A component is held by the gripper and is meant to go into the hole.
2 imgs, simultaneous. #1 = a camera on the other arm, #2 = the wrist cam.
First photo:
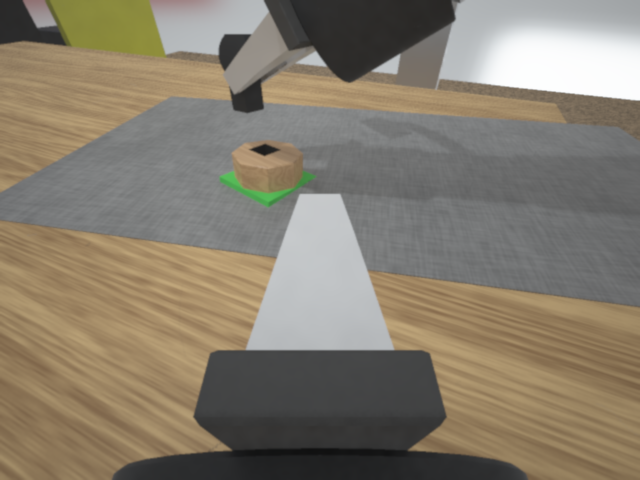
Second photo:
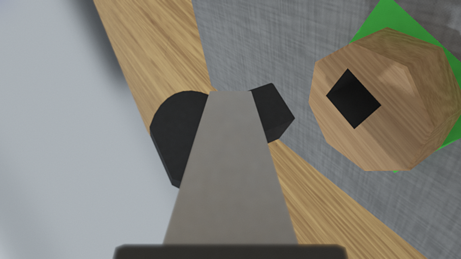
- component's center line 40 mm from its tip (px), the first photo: [237, 36]
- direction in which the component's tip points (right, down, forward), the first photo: [0.01, 0.81, 0.59]
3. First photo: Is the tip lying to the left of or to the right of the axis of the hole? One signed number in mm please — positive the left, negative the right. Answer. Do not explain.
9
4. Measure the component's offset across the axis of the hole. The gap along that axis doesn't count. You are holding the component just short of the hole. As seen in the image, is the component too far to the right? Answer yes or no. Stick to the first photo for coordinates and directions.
No
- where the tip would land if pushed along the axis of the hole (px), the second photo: [329, 84]
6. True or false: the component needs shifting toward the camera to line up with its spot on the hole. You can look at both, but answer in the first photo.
True
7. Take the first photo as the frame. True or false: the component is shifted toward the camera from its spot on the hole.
False
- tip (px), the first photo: [248, 109]
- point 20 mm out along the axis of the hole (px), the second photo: [309, 122]
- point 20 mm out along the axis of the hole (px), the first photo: [263, 120]
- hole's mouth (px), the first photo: [264, 149]
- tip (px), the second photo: [277, 111]
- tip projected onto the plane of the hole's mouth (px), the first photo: [252, 147]
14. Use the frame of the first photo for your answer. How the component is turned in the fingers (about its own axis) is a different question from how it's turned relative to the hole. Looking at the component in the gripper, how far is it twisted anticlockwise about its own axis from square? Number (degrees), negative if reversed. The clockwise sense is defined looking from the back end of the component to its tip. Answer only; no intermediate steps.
-20
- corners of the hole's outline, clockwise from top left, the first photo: [248, 149], [265, 143], [281, 149], [264, 156]
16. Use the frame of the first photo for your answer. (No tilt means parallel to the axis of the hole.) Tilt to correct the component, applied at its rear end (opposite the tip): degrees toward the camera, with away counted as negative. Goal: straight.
4°
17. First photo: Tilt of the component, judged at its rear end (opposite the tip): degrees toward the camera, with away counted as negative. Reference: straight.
-4°
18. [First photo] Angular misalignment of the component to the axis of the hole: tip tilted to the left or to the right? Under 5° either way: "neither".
neither
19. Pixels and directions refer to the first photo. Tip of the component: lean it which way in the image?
Left
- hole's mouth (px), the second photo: [351, 100]
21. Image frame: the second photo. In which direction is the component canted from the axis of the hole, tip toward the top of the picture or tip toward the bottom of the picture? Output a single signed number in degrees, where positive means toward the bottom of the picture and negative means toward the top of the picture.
5
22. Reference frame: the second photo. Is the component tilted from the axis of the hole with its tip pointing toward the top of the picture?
no
